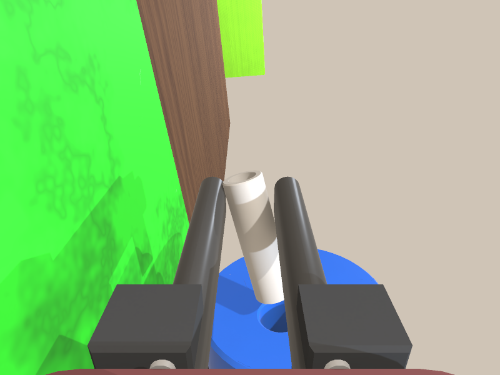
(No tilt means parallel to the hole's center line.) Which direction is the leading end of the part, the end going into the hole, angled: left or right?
right

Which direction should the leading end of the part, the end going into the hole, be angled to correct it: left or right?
left

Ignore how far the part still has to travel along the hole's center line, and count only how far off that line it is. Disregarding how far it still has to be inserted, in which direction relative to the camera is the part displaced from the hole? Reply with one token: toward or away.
toward

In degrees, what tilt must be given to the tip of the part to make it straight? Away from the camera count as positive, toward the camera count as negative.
+7°

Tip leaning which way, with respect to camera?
Toward the camera.

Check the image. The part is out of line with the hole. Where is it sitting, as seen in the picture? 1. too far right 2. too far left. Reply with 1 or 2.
2
